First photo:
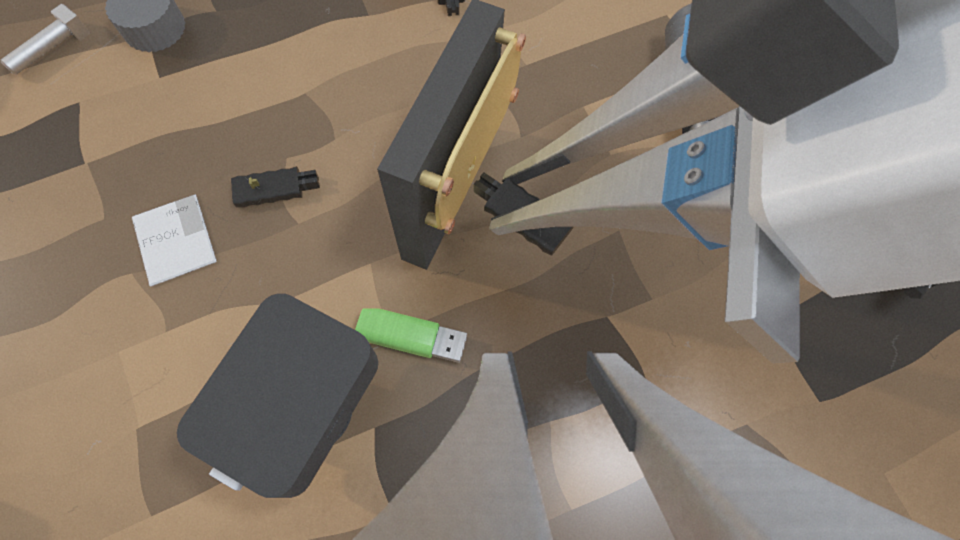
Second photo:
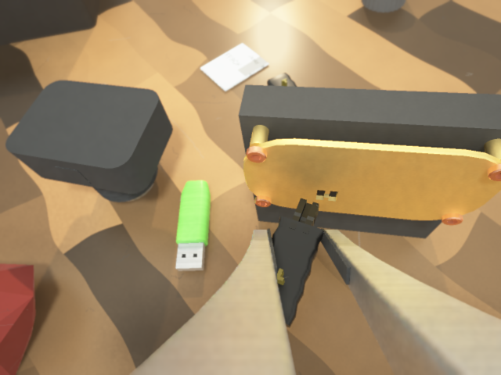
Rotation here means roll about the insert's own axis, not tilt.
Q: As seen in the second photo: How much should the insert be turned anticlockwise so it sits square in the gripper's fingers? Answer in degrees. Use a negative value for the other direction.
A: -8
